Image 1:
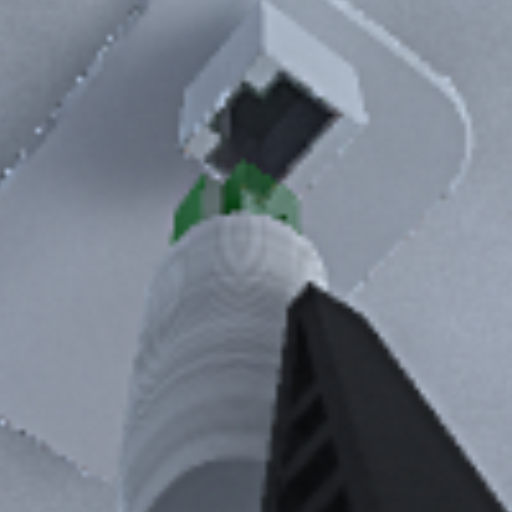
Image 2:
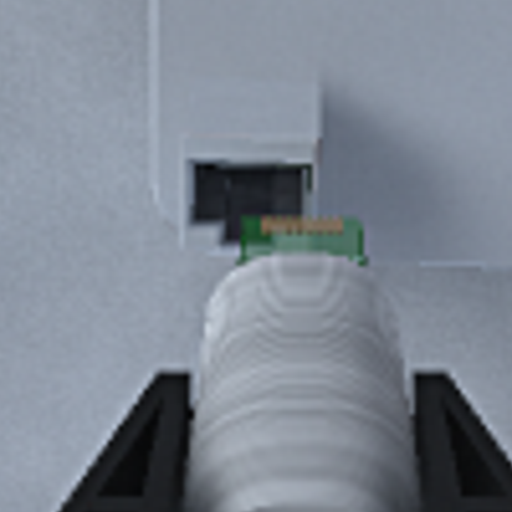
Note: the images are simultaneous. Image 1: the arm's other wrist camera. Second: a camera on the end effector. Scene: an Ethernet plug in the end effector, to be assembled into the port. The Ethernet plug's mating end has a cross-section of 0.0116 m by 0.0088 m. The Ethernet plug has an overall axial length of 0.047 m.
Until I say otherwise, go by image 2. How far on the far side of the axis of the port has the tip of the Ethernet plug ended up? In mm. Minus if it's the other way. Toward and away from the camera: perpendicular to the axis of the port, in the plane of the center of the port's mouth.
0.2
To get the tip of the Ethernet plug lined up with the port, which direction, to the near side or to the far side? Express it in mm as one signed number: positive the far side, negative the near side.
-0.2
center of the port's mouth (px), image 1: [272, 137]
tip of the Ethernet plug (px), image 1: [236, 219]
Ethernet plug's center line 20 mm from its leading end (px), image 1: [233, 324]
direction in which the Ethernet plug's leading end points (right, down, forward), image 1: [0.00, -0.42, 0.91]
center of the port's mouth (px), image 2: [249, 195]
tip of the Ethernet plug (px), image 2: [302, 245]
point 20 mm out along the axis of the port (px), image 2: [241, 287]
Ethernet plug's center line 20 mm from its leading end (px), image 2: [302, 353]
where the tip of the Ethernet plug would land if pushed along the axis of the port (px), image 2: [302, 199]
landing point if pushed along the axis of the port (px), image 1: [237, 175]
